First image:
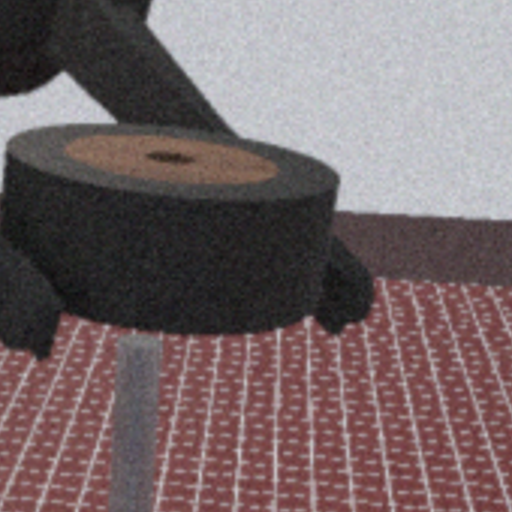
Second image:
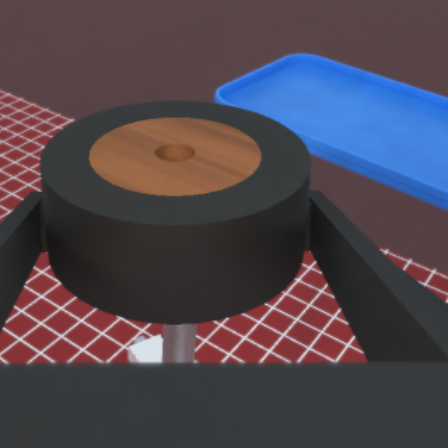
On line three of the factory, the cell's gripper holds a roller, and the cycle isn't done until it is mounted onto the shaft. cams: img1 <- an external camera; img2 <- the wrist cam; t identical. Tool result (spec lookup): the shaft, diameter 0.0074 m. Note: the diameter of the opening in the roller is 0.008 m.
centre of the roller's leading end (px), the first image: (153, 283)
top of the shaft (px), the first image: (139, 340)
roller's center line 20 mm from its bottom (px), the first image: (169, 164)
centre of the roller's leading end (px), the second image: (175, 242)
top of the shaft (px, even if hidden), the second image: (183, 279)
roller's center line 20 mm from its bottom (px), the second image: (175, 156)
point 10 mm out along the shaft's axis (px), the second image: (185, 241)
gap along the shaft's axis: 9.6 mm
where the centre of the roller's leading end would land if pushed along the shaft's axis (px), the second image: (173, 279)
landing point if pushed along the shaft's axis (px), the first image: (150, 339)
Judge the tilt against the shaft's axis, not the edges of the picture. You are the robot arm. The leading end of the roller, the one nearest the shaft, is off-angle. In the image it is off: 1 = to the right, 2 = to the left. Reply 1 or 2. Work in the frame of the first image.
2
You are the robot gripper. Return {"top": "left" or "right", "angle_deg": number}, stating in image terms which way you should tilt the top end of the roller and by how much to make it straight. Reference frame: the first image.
{"top": "left", "angle_deg": 4}
